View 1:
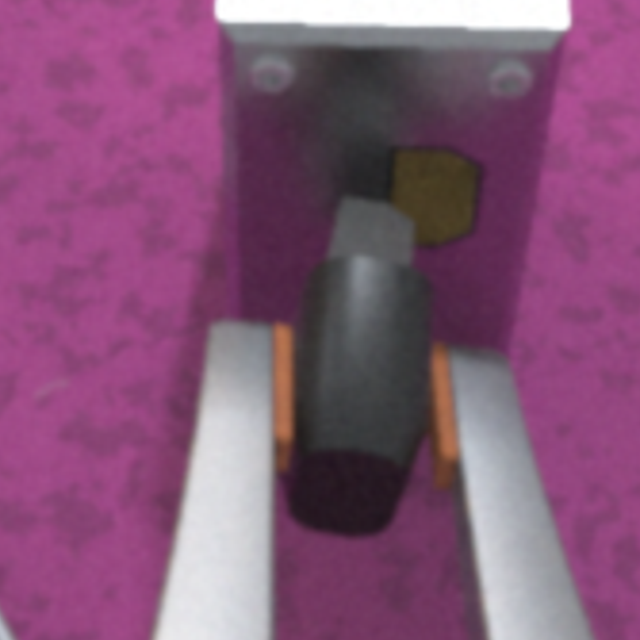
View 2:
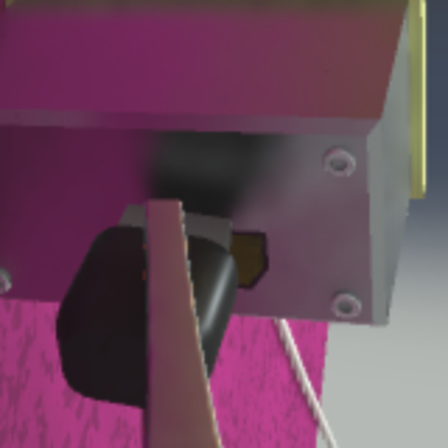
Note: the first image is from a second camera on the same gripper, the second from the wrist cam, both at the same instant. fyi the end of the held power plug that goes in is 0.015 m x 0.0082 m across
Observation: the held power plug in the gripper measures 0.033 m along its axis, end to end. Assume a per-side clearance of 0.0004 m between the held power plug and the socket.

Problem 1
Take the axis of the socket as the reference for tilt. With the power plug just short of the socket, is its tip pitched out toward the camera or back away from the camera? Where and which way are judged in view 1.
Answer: Back away from the camera
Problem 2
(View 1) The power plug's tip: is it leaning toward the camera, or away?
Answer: away
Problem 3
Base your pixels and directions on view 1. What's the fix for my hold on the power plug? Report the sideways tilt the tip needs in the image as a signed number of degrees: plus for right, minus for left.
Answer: -4°
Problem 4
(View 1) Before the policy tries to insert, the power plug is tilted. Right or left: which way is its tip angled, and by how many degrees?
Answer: Right, 4 degrees
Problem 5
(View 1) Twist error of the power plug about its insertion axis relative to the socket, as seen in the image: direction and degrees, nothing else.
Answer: clockwise 8°
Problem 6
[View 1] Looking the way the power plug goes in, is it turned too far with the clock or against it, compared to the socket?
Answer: With it
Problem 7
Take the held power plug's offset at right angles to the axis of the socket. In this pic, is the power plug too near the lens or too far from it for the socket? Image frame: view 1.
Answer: Too far
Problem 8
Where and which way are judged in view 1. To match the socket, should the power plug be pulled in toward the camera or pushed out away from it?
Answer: Pulled in
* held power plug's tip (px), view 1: (368, 245)
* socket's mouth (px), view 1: (433, 198)
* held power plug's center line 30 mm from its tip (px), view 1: (348, 472)
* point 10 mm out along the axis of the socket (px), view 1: (435, 268)
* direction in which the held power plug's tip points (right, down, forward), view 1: [0.10, -0.74, 0.67]
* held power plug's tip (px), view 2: (178, 235)
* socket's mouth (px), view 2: (210, 258)
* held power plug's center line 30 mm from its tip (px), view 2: (128, 358)
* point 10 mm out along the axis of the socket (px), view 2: (195, 299)
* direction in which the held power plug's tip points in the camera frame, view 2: [0.26, -0.48, 0.84]
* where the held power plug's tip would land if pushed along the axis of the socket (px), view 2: (186, 217)
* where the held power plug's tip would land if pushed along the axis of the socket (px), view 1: (368, 214)
